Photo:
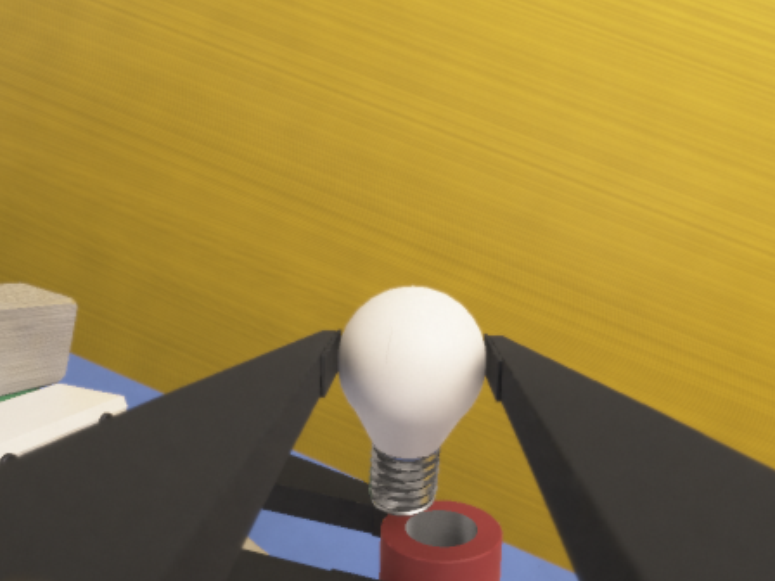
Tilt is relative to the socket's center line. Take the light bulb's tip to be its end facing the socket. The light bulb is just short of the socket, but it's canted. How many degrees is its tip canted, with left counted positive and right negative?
+2°
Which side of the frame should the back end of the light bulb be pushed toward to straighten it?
Left
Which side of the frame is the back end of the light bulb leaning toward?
Right
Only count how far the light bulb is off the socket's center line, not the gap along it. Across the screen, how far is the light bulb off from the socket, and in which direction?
10 mm to the left
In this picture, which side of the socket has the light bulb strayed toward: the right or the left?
It has strayed toward the left.
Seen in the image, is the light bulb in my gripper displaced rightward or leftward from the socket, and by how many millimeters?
Leftward, 10 mm
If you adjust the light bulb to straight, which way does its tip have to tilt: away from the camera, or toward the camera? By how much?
Toward the camera, 14 degrees
